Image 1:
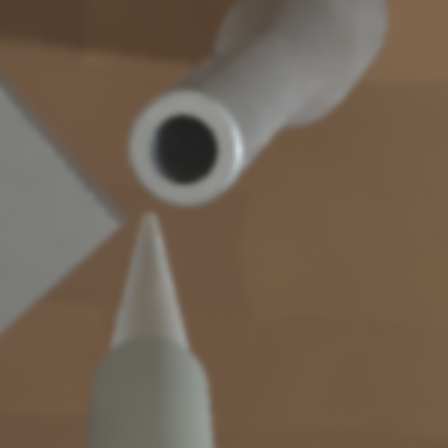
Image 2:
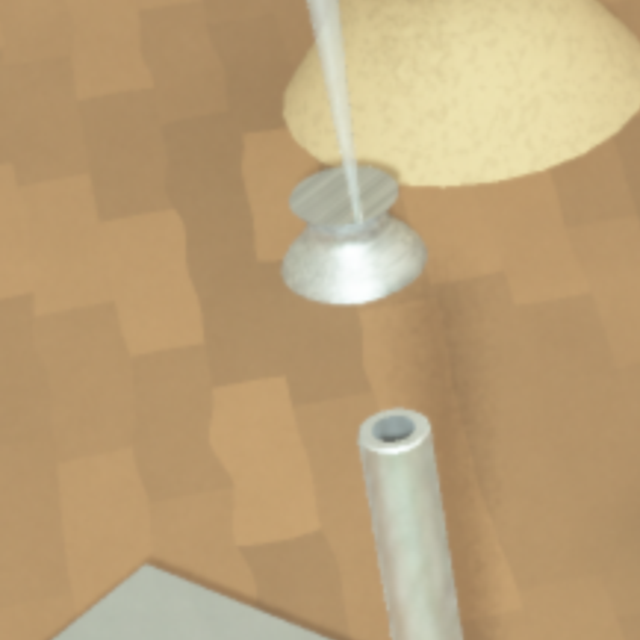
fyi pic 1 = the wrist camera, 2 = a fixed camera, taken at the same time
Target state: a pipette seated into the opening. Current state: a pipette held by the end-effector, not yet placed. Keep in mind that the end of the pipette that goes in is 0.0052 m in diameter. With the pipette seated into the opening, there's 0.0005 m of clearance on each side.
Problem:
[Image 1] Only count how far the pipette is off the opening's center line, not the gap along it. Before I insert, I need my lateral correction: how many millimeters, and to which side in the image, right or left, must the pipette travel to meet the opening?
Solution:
2.6 mm, left

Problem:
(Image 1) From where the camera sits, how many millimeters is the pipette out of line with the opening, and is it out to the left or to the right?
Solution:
2.6 mm, to the right

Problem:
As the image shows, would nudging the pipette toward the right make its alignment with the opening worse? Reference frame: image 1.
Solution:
Yes

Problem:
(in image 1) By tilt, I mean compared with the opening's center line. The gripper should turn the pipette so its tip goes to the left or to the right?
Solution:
So the tip goes to the right.

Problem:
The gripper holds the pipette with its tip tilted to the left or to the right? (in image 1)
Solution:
The tip is tilted to the left.
